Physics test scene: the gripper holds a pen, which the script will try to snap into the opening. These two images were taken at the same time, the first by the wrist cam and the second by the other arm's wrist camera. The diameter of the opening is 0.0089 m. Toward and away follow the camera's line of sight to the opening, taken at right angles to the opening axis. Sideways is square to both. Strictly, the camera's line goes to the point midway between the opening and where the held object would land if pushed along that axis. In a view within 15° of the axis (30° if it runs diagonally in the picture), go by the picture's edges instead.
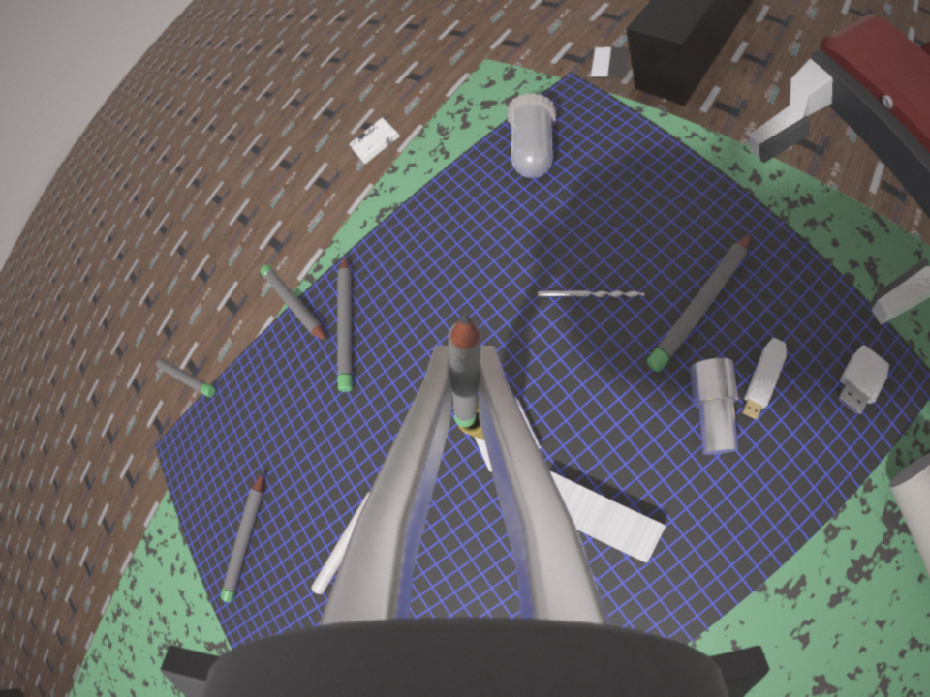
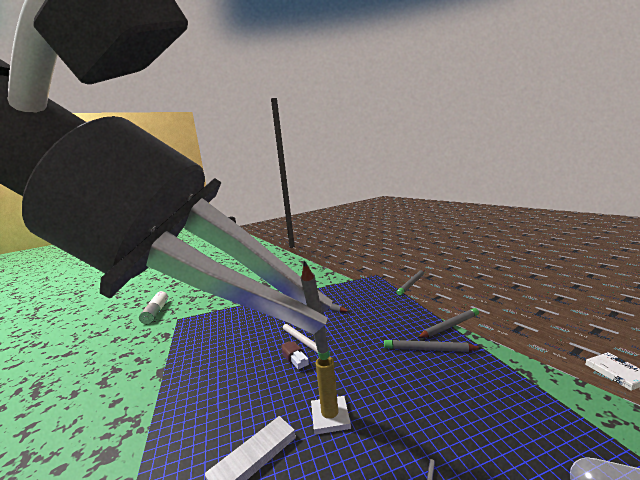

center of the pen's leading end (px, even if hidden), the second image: (324,355)

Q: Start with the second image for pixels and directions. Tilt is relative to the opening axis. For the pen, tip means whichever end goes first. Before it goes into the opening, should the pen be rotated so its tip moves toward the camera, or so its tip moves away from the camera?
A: It should be rotated so its tip moves toward the camera.

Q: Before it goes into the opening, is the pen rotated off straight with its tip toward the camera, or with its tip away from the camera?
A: It's rotated with its tip away from the camera.

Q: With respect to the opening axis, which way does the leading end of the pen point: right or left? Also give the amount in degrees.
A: right, 4 deg

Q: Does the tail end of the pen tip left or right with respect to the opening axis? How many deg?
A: left, 4 deg
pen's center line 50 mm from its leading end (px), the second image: (314,309)
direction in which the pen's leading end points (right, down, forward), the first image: [0.00, 0.39, 0.92]
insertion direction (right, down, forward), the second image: [0.09, 0.96, 0.27]
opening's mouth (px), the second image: (324,361)
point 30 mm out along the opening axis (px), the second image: (320,324)
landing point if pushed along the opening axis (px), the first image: (468,418)
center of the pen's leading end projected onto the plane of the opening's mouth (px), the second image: (324,359)

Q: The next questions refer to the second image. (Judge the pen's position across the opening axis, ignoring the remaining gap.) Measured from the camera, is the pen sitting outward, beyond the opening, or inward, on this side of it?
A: Outward

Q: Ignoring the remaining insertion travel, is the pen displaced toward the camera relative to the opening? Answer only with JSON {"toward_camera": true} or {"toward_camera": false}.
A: {"toward_camera": false}
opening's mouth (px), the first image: (471,417)
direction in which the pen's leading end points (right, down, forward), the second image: [0.13, 0.80, 0.59]
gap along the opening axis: 3.8 mm
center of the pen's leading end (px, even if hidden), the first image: (465,417)
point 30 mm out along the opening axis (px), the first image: (443,402)
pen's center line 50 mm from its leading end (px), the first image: (465,374)

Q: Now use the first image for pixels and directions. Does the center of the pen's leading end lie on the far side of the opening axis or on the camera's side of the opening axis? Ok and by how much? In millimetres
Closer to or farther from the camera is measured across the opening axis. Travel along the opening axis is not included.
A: far side, 1.2 mm
